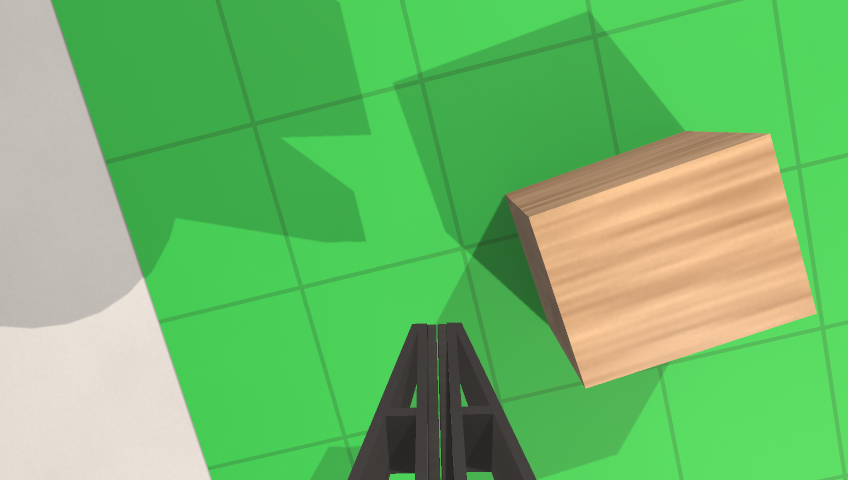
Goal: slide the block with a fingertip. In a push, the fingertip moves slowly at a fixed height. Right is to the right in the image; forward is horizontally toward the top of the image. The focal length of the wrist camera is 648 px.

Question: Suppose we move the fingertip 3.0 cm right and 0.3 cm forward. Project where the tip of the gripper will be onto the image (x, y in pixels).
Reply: (603, 326)

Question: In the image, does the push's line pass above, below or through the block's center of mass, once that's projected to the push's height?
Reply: Below it

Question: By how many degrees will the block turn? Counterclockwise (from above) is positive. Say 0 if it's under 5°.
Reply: 14

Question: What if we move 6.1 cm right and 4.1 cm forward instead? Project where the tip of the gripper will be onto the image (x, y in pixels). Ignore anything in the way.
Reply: (792, 119)
